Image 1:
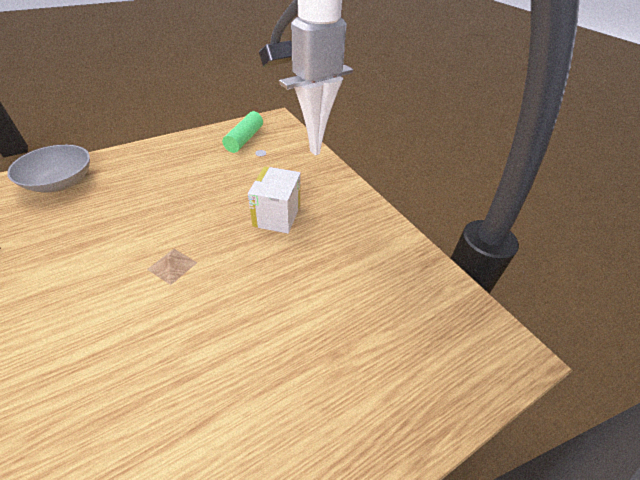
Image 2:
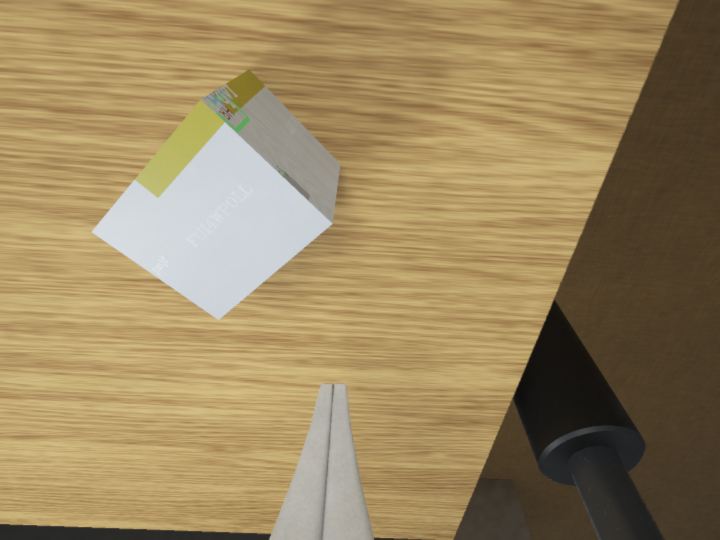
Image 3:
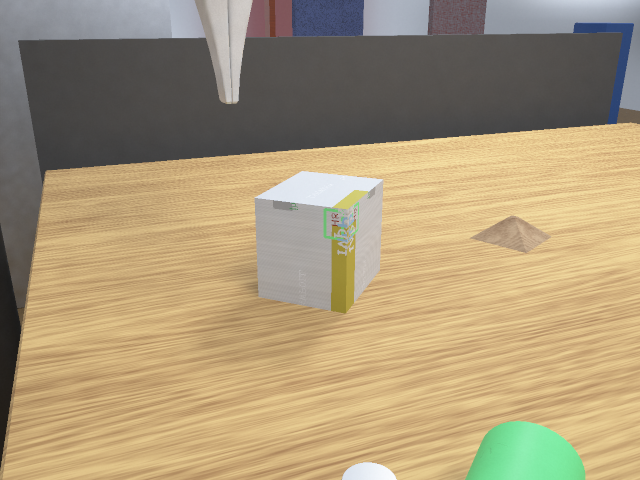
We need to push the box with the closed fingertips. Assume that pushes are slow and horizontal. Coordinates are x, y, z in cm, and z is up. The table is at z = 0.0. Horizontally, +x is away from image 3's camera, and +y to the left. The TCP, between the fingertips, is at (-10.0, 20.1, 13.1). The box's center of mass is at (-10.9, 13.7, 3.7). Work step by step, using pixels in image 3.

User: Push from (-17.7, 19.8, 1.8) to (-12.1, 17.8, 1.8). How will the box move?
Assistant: Center of mass: (322, 236)
Path: (225, 302) to (265, 266)
Looking along the push, its line passes 3.4 cm left of the center of mass.
Pushing on the left turns it clockwise.
Answer: It slides, and turns clockwise by about 20° (seen from above).
